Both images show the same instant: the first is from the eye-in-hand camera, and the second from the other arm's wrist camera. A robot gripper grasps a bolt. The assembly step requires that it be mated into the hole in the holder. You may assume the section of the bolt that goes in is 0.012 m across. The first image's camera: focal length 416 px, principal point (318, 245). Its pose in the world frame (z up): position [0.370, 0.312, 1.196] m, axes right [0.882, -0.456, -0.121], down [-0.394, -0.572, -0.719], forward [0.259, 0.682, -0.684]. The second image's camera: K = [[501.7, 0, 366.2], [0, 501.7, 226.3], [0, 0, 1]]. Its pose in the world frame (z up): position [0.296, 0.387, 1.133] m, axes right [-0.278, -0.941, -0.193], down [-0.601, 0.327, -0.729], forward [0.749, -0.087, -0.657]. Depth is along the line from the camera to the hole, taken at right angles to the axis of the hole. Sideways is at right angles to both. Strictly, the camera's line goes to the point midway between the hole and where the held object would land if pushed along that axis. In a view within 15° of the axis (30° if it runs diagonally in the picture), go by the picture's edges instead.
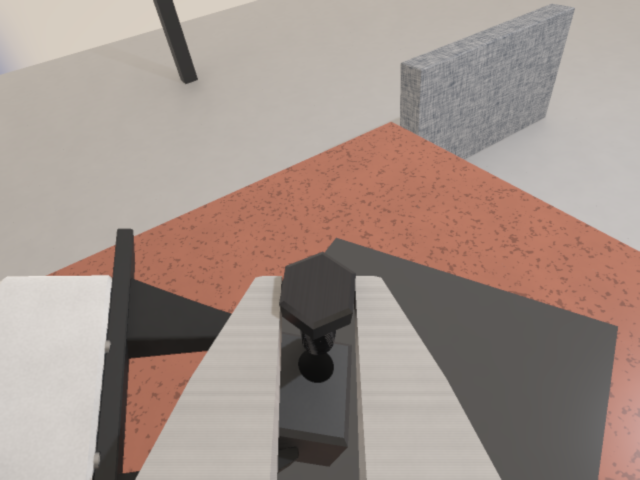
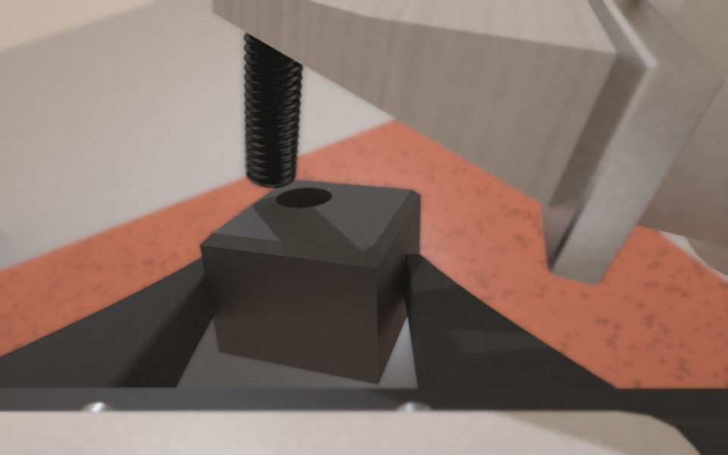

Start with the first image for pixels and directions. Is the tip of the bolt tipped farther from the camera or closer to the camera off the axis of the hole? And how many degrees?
16.2° farther
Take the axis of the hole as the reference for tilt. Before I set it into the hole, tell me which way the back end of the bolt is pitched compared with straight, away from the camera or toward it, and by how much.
Toward the camera by 16.2°
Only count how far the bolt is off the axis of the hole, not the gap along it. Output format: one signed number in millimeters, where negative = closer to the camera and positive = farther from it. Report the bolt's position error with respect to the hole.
6.7
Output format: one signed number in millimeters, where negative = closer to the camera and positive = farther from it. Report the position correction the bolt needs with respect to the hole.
-6.7
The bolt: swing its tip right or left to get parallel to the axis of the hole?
Left
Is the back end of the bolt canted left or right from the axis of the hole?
Left
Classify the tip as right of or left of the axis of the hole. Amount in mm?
3.2 mm left
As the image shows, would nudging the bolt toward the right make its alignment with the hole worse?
No
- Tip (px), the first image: (318, 339)
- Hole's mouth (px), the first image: (316, 365)
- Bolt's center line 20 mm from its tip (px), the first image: (318, 321)
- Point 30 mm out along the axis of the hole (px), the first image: (336, 323)
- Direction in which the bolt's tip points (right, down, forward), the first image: [0.00, 0.47, 0.88]
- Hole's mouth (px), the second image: (303, 197)
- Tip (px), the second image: (270, 174)
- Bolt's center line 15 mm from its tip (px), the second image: (272, 115)
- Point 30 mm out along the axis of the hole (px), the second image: (292, 61)
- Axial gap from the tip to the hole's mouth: 5.3 mm
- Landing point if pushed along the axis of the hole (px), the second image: (273, 196)
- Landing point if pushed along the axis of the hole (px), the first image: (315, 345)
